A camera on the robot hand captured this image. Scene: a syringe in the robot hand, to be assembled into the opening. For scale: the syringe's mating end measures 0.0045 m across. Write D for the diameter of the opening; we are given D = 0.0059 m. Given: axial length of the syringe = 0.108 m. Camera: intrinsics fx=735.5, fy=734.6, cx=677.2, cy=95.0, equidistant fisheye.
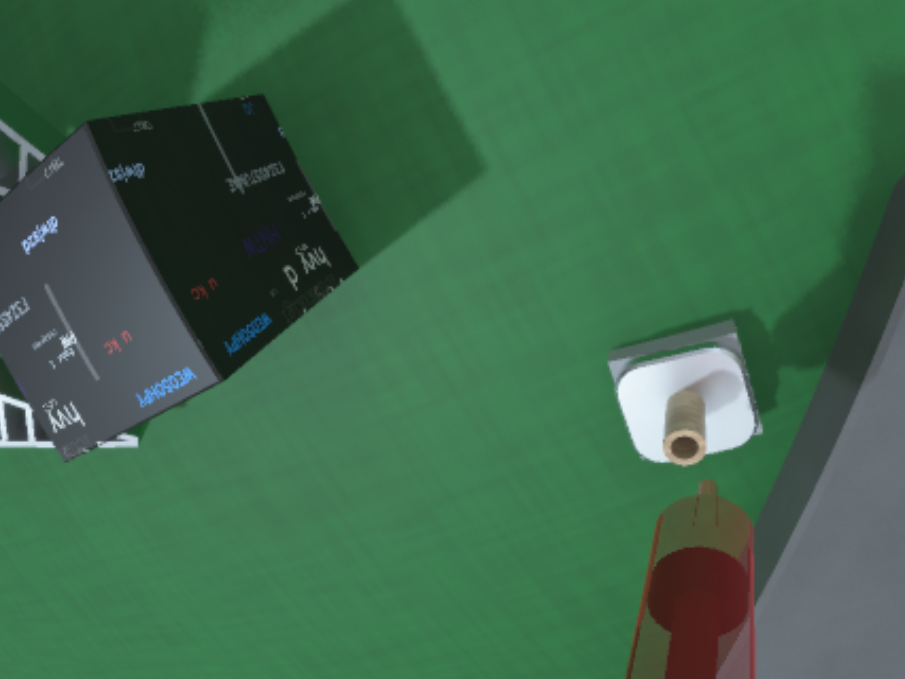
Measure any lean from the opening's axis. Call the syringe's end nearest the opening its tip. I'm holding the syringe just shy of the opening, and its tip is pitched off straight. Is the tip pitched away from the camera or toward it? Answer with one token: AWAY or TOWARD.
AWAY
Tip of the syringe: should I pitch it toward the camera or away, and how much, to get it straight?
Toward, 4°
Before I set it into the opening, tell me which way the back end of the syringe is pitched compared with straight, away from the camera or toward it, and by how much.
Toward the camera by 4°
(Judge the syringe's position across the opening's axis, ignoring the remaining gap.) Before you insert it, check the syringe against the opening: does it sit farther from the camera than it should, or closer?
Farther
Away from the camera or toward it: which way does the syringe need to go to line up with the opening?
toward
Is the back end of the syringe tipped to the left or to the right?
left
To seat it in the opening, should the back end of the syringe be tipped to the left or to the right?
right
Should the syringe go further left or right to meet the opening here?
left
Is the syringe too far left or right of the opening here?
right
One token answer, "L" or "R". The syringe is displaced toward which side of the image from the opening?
R
